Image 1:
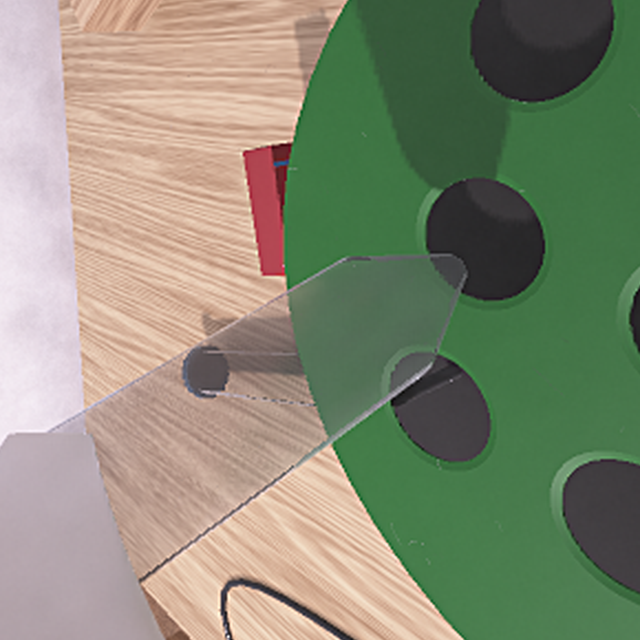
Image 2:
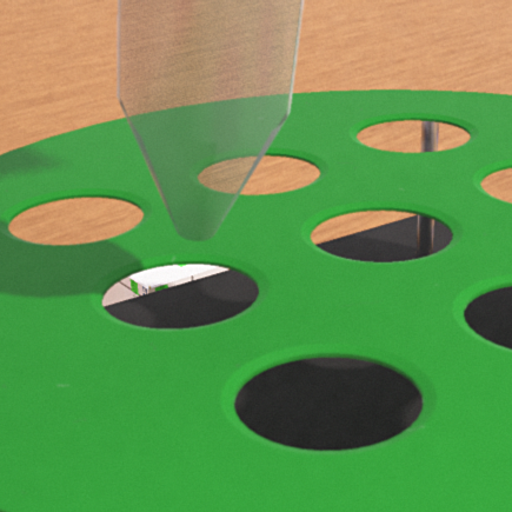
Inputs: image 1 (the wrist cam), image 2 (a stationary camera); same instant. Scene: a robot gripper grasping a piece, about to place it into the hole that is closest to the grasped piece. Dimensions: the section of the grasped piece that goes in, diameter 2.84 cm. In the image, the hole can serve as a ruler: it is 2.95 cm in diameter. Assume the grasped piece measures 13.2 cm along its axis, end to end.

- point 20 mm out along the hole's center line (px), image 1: [425, 256]
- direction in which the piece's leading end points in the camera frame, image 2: [-0.11, 0.72, 0.68]

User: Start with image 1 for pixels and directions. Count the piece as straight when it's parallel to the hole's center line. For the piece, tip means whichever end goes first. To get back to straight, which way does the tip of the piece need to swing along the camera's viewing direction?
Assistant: Away from the camera

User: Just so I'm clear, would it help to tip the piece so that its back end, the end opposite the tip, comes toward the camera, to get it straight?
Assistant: Yes
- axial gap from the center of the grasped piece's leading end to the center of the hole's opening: 12 mm
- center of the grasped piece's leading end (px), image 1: [452, 268]
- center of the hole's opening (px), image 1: [478, 240]

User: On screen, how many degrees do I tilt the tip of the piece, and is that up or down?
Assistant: 11°, down

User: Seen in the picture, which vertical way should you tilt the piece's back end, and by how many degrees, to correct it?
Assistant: Up, 11°

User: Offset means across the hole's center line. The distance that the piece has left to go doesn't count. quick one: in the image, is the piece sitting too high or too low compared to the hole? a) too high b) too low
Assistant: b
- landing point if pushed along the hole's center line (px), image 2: [200, 292]
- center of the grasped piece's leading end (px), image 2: [195, 230]
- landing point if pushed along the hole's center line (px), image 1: [484, 257]
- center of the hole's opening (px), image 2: [180, 289]
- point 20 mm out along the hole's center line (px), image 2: [171, 186]

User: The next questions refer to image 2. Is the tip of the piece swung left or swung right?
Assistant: It's swung left.

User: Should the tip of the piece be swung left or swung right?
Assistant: It should be swung right.
